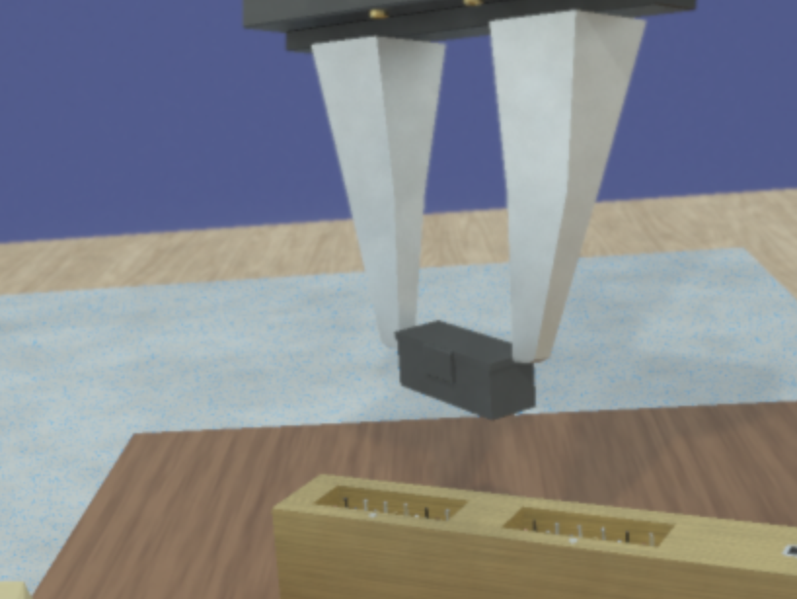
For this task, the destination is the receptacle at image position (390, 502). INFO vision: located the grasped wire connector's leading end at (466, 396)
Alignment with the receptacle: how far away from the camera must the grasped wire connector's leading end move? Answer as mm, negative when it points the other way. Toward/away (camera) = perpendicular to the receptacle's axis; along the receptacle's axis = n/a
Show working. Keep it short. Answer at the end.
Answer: Lower end at (466, 396), receptacle at (390, 502)
Gap along the axis ≈ 26.4 mm
Pushed straight in, it lands at (472, 491)
Its miss has a component of 6.7 px farther from the camera
Scale that way ≈ 1.34 px/mm
Offset = 6.7 / 1.34 = 5.0 mm
Answer: -5.0

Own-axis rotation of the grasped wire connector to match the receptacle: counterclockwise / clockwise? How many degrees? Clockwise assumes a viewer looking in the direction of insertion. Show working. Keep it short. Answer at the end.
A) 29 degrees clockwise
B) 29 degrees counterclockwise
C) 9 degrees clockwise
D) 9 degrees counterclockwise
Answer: Across its lower end, its midline runs from (444, 403) to (487, 390)
Matched to the receptacle, that would run from (455, 405) to (476, 387)
So it's rolled about 29° clockwise
Answer: B

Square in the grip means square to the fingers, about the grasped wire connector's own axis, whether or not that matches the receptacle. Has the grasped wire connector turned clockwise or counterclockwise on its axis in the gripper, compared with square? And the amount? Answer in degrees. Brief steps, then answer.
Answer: Across its lower end, its midline runs from (444, 403) to (487, 390)
Square in the fingers, that would run from (446, 404) to (484, 389)
So it's rolled about 8° clockwise
Answer: Clockwise, 8 degrees
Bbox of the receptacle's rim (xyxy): [311, 485, 470, 521]
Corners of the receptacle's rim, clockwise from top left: (311, 504), (337, 485), (470, 500), (447, 521)
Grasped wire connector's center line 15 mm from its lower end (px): (462, 342)
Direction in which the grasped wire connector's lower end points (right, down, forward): [0.09, 0.97, 0.23]
